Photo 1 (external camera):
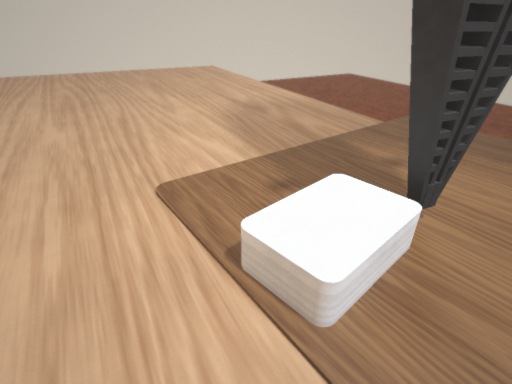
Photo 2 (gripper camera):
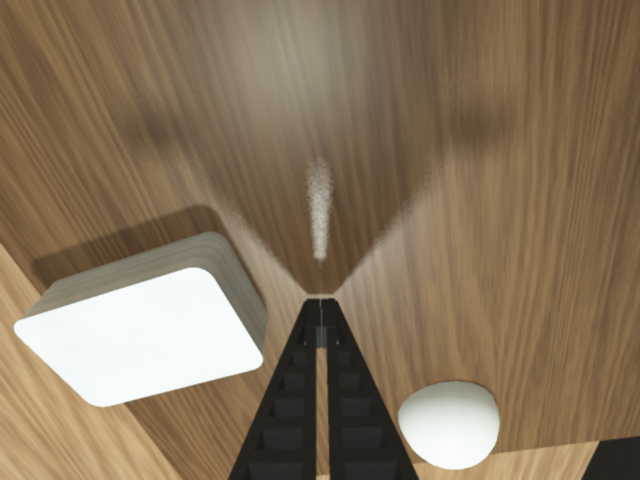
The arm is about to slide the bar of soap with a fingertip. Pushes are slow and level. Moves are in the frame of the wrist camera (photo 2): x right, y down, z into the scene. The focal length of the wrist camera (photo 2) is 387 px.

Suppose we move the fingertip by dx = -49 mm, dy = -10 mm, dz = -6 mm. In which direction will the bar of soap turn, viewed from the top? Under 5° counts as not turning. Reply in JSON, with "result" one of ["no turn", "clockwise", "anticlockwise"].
{"result": "anticlockwise"}
